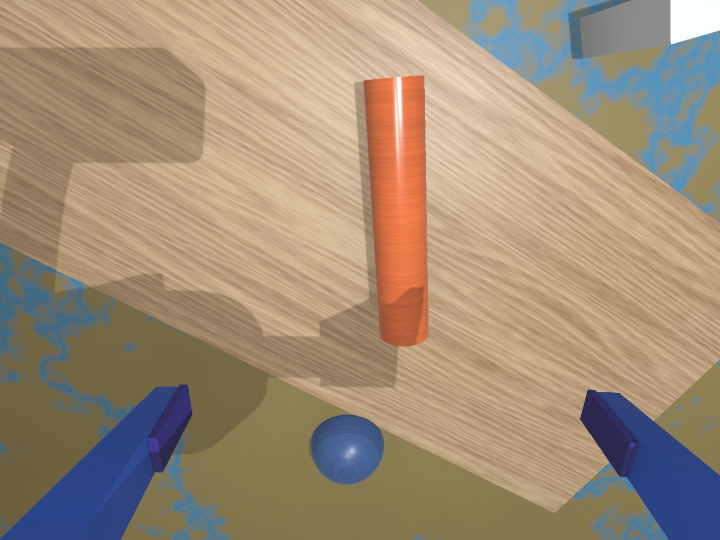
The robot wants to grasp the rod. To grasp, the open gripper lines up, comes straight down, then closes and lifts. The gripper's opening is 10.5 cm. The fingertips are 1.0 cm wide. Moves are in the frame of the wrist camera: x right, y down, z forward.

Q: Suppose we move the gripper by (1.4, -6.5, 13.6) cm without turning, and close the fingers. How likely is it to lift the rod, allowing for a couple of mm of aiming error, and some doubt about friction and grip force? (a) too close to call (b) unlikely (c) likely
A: c

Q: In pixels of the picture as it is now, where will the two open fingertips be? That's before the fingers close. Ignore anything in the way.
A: (307, 216) and (488, 219)

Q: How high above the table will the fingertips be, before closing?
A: 0.9 cm
